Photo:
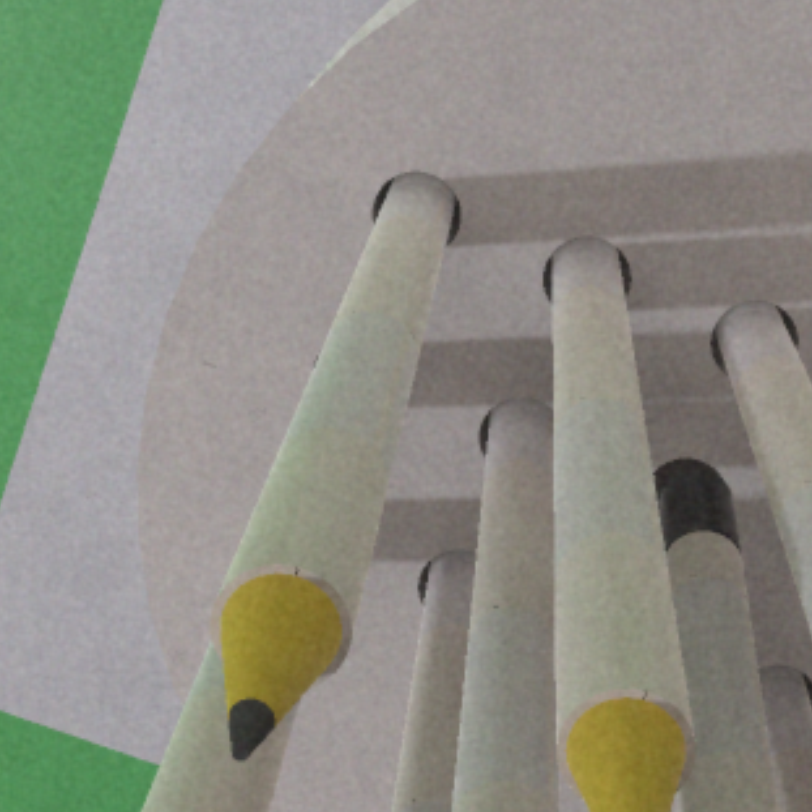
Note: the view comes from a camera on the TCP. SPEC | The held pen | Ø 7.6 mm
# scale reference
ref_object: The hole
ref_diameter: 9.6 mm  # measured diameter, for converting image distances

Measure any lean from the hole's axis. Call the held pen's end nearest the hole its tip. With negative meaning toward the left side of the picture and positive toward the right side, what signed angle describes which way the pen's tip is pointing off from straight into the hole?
+3°
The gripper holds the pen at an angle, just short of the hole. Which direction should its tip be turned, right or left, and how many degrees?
Left, 3 degrees
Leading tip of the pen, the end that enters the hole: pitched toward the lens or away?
Toward the lens
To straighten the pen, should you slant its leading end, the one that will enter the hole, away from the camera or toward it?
away
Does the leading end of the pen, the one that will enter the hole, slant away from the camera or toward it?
toward
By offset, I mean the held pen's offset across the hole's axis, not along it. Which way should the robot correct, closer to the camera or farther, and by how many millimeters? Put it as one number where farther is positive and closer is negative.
+6 mm
